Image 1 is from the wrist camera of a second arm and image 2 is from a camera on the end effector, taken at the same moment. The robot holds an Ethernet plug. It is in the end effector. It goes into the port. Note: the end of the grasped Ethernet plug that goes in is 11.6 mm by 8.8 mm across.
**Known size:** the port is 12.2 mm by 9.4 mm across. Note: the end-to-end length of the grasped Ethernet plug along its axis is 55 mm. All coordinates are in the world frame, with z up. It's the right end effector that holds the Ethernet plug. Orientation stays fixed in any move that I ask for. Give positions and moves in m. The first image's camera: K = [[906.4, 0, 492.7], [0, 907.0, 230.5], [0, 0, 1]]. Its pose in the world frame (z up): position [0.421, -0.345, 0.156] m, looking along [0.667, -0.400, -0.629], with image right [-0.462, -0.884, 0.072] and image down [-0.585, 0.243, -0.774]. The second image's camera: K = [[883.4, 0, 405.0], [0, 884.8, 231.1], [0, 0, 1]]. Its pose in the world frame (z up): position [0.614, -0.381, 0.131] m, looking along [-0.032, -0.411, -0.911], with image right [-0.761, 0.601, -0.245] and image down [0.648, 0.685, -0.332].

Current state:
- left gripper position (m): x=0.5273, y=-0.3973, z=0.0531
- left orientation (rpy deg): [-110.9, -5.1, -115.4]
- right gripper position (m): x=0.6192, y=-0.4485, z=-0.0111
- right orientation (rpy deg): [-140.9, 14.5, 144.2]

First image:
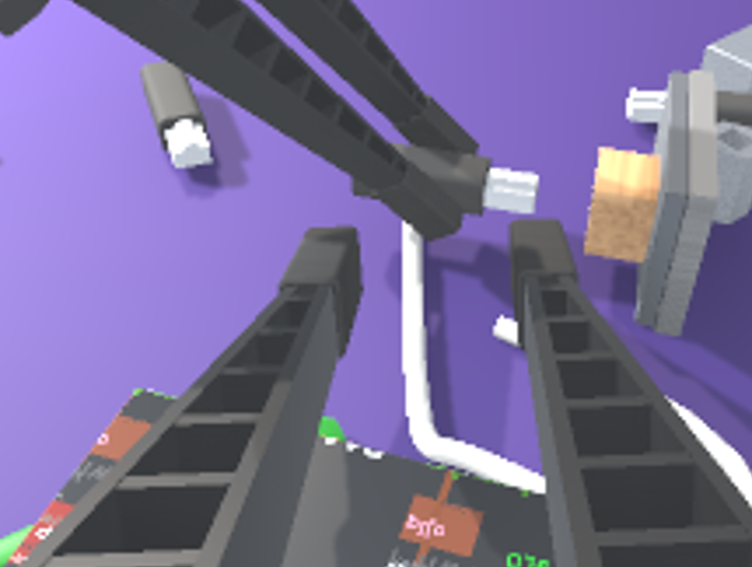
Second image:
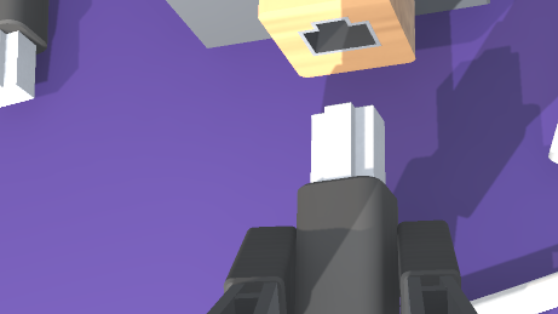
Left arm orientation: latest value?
[-110.9, -5.1, -115.4]
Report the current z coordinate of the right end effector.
-0.0111 m
